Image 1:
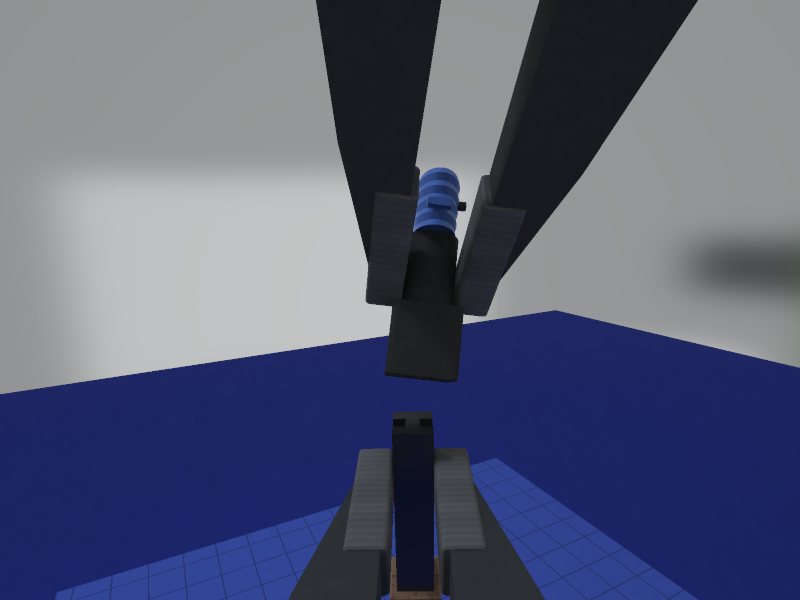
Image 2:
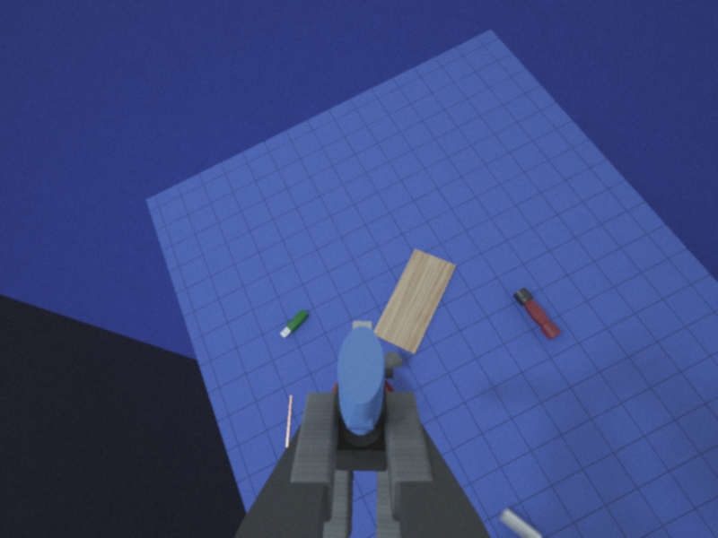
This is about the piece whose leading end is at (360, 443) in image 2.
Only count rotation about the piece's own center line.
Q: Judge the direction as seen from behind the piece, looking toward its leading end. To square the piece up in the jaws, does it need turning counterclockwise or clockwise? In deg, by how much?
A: Counterclockwise, 2°
